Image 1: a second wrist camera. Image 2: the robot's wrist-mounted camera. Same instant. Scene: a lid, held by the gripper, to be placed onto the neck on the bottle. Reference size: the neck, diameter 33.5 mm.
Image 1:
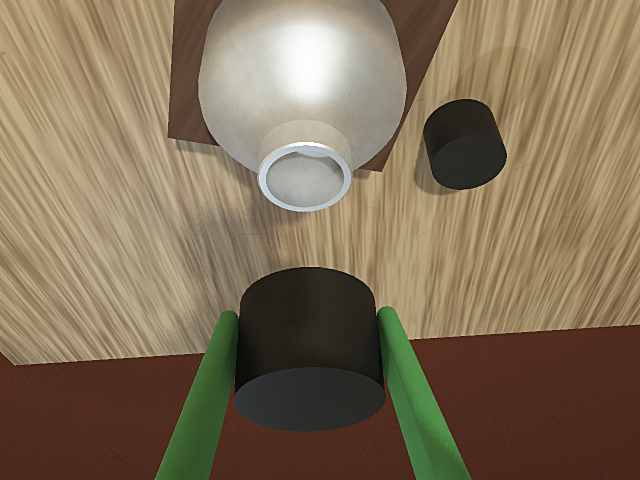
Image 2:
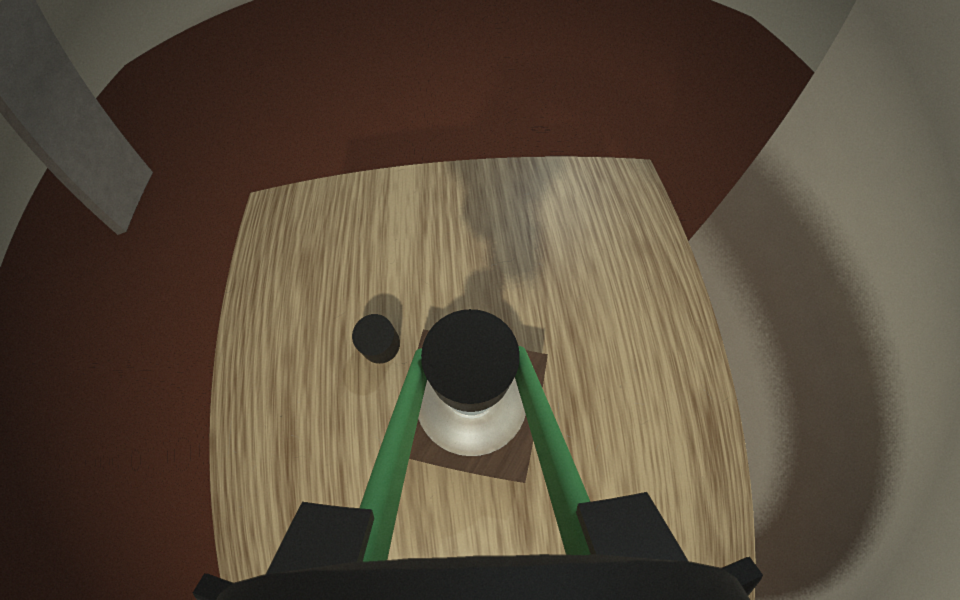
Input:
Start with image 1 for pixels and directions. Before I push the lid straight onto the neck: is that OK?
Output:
Yes. It's lined up and straight, so guide it straight on.
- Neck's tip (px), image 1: (305, 180)
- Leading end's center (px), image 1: (307, 306)
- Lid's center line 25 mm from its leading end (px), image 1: (309, 387)
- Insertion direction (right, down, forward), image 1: [-0.03, -0.77, 0.64]
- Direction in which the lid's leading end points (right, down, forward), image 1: [-0.03, -0.77, 0.64]
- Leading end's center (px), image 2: (470, 371)
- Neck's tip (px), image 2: (471, 389)
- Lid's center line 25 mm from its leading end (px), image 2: (470, 357)
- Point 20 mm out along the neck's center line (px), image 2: (470, 383)
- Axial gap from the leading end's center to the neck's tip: 53 mm
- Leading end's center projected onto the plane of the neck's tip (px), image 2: (471, 389)
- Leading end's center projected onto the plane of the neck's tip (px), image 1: (304, 180)
